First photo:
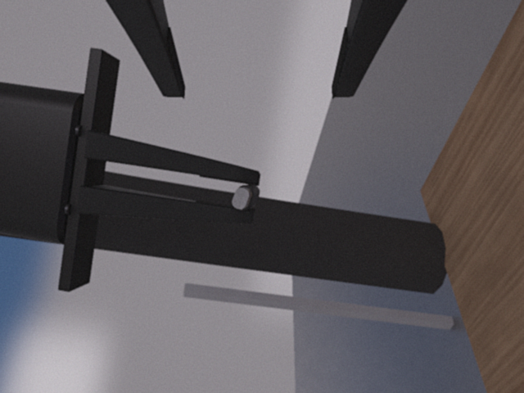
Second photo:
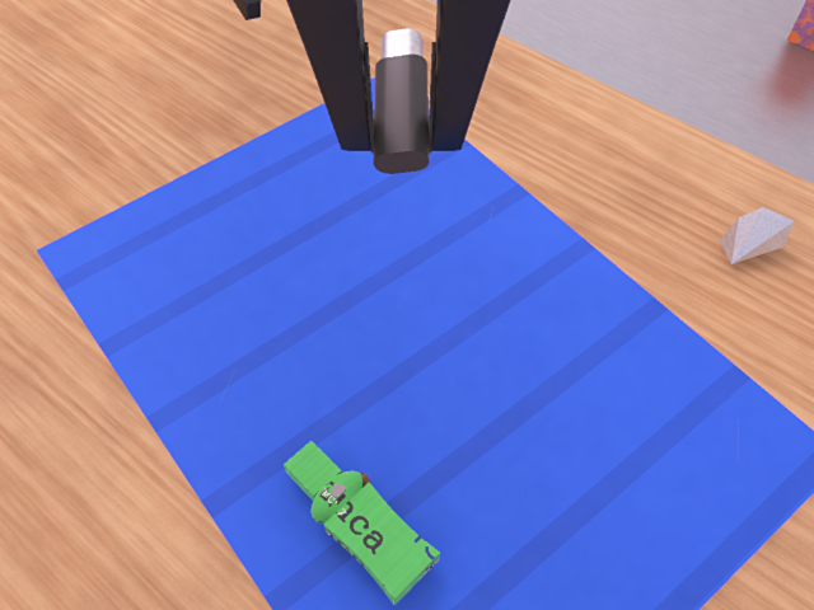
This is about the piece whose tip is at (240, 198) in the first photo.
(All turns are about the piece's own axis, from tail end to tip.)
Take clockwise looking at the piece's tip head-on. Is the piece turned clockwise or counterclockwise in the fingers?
Clockwise
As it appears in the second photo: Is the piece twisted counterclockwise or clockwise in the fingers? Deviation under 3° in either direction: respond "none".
Counterclockwise
